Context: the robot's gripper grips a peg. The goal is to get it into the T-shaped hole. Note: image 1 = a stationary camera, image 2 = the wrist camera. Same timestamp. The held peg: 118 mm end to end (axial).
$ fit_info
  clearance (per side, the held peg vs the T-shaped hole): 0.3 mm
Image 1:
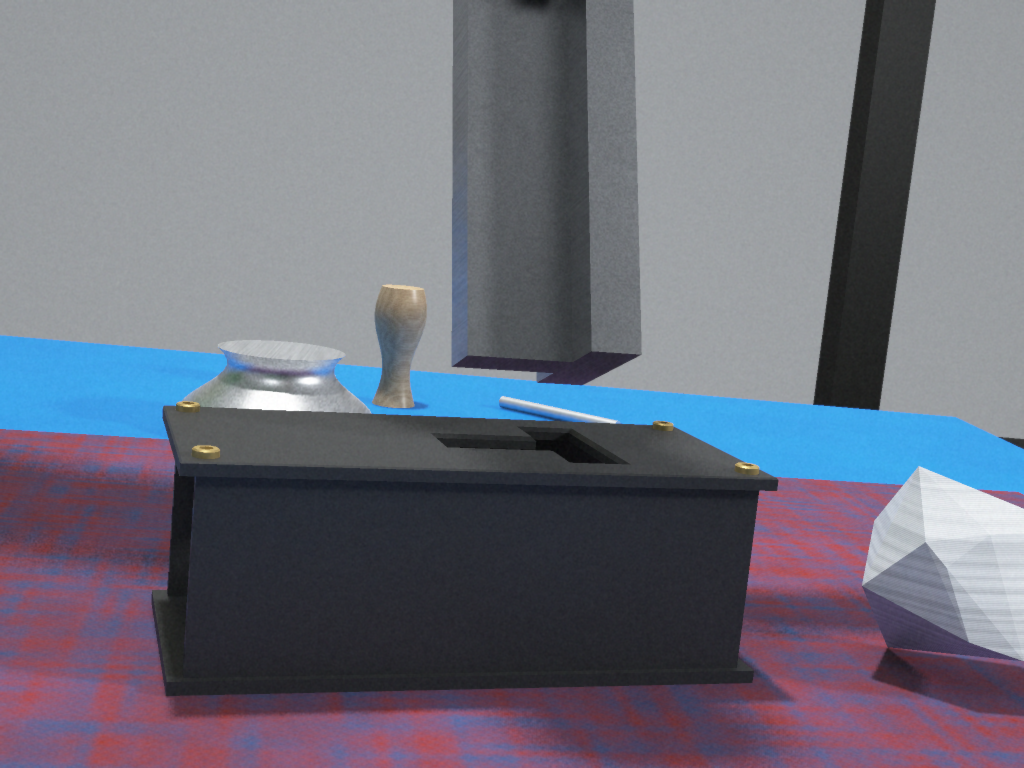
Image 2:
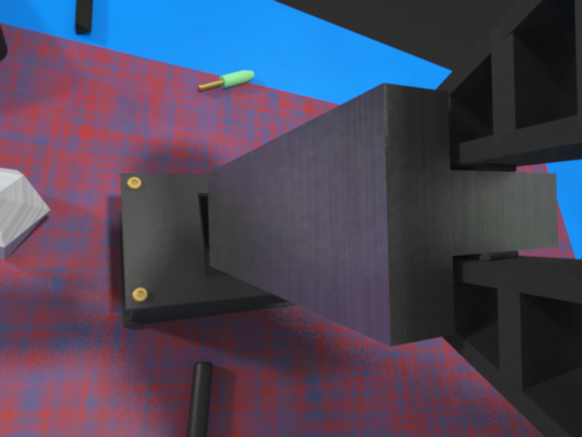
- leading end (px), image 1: [536, 366]
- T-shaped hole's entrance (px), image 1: [520, 442]
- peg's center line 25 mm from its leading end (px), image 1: [535, 264]
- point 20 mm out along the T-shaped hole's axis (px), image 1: [528, 360]
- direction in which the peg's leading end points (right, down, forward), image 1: [0.00, 0.98, -0.19]
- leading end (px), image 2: [252, 218]
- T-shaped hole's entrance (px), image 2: [245, 232]
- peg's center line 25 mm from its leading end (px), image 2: [273, 217]
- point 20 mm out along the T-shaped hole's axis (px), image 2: [258, 216]
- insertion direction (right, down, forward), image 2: [-0.38, 0.36, 0.85]
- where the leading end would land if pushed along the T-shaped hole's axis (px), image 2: [240, 232]
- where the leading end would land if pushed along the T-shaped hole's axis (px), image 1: [528, 442]

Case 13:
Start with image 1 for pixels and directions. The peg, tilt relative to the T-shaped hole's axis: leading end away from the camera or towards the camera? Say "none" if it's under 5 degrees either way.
towards

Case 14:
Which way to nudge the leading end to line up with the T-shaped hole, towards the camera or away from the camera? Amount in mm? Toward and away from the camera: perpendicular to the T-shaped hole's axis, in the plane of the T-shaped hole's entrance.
0.8 mm towards

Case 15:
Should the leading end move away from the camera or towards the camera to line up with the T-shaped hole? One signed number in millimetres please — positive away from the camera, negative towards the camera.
-0.8

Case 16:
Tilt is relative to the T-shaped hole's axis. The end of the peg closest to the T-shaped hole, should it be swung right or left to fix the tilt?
It should be swung left.

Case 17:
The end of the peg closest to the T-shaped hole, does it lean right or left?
It leans right.
